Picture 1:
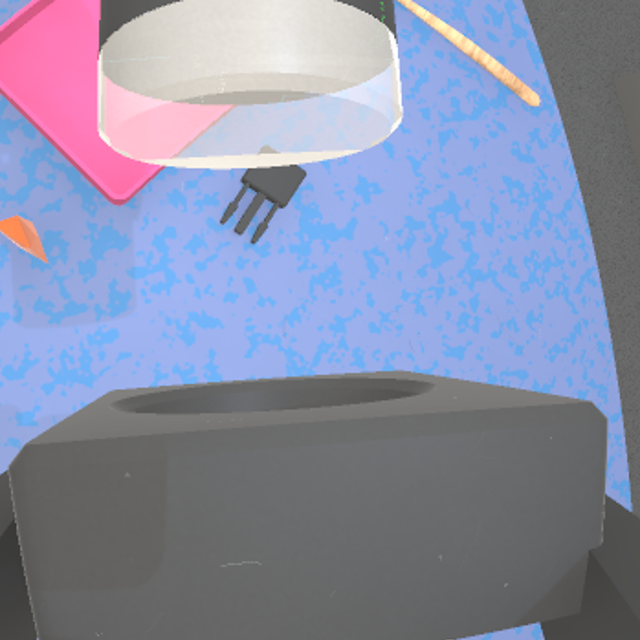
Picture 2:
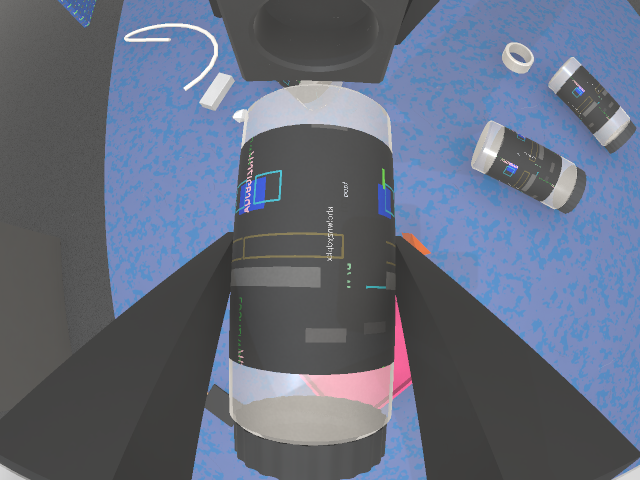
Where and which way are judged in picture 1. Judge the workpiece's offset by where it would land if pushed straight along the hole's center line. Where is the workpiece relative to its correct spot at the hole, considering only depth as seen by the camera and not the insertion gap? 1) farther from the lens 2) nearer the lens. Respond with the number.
2
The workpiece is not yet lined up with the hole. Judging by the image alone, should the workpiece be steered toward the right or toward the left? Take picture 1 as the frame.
Toward the right
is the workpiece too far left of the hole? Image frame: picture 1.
yes
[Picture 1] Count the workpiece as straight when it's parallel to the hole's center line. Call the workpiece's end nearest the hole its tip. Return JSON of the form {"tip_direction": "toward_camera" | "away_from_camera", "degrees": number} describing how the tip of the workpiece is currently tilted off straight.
{"tip_direction": "away_from_camera", "degrees": 2.3}
